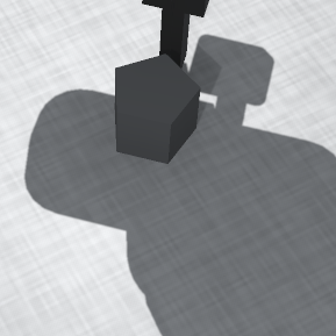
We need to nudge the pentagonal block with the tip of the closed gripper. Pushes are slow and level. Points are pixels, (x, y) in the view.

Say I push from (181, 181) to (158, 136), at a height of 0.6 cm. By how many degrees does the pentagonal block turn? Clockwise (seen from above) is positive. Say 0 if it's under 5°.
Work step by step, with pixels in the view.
In the view, it goes mostly up.
The center of mass is at (152, 109). Projected to the push's height, it's at (152, 123).
The push's line passes through the center of mass.
Pushing up, through the center of mass, slides it with almost no turn.
Answer: 0
